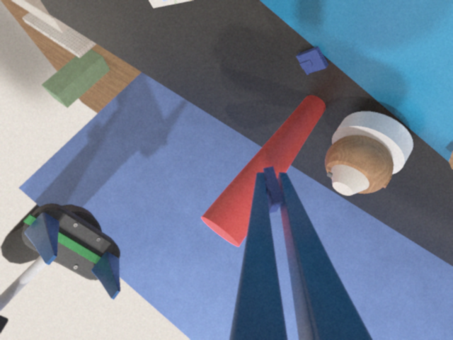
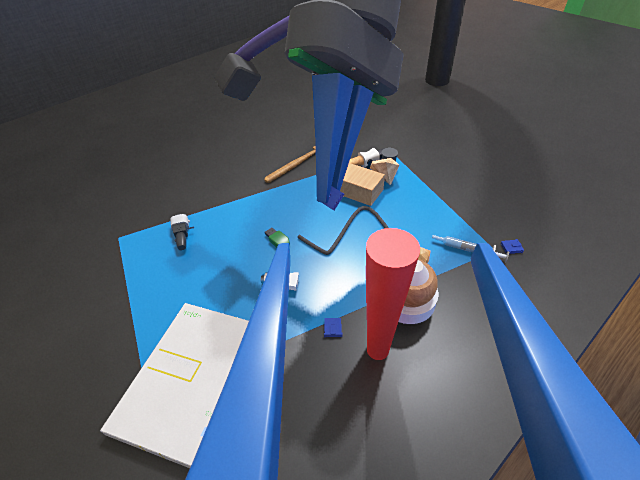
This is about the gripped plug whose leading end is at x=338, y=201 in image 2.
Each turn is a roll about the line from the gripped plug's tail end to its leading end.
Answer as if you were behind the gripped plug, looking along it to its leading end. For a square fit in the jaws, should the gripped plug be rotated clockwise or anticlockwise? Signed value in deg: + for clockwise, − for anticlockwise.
12.4
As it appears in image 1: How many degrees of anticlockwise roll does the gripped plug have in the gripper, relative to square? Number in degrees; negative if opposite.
12.4
